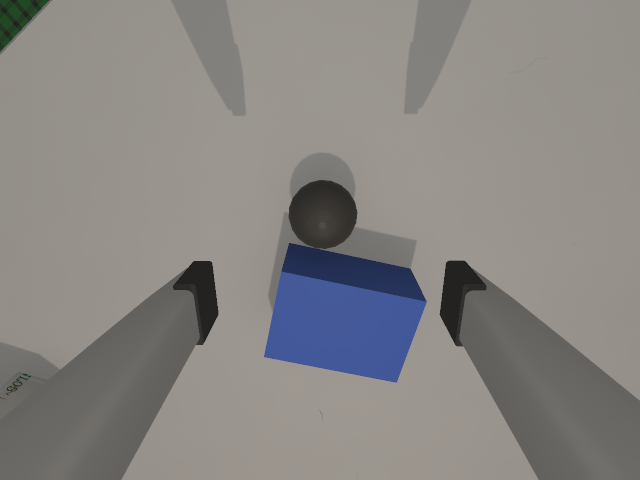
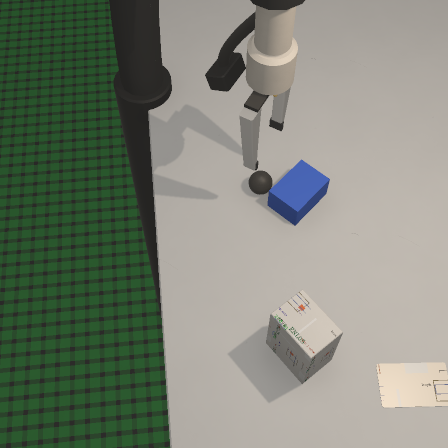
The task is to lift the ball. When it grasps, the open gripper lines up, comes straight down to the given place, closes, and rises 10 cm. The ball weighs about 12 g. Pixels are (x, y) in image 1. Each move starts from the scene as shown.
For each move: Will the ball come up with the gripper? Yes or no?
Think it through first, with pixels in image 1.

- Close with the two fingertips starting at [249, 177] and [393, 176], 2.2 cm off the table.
Way in: clear.
The fingers overlap it by 0.6 cm from their tips.
They meet a corner or a slope.
That's too steep for friction to hold.
Answer: No

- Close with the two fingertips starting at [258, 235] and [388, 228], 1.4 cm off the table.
Way in: clear.
The fingers overlap it by 1.9 cm from their tips.
Width at the pads: 3.3 cm
Once gripped, the pads press on it about 10° from head-on.
Weight: about 12 g
Center of mass: [322, 214], 1.0 cm horizontally from the middle of where it's gripped
The pads can hold that.
Answer: Yes
